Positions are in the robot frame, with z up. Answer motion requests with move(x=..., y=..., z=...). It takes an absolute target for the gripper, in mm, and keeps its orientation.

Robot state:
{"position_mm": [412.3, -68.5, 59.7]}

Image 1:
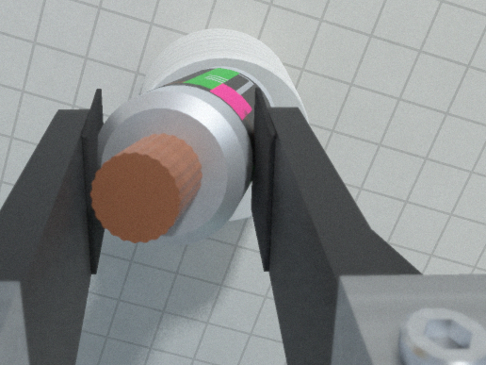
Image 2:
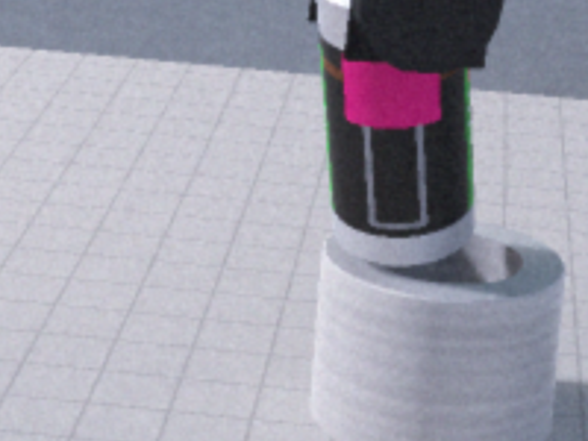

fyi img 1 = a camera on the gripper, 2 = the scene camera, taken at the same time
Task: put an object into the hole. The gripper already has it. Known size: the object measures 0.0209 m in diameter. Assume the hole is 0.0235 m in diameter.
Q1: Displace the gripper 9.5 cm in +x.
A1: move(x=507.3, y=-68.5, z=59.7)
